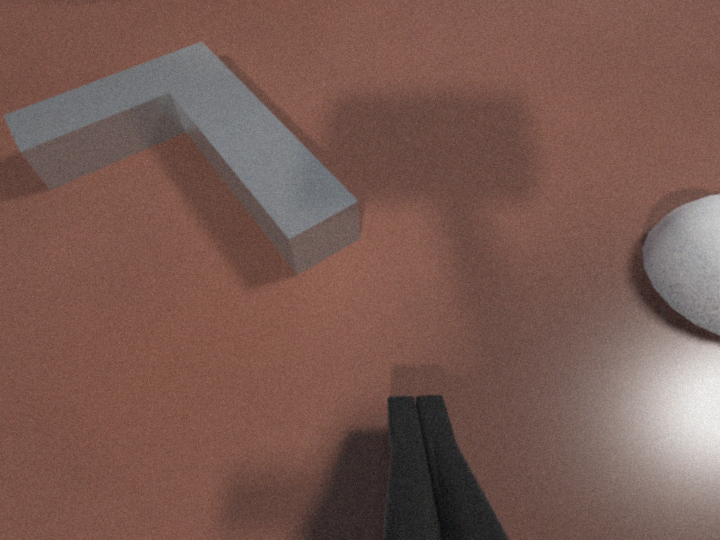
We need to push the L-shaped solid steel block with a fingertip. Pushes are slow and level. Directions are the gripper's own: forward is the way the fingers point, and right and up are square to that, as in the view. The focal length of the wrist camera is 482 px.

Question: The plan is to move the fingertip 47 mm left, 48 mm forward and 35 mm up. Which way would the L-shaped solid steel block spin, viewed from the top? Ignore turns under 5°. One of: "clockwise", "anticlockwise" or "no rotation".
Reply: no rotation

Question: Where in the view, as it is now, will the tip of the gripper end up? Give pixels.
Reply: (232, 211)
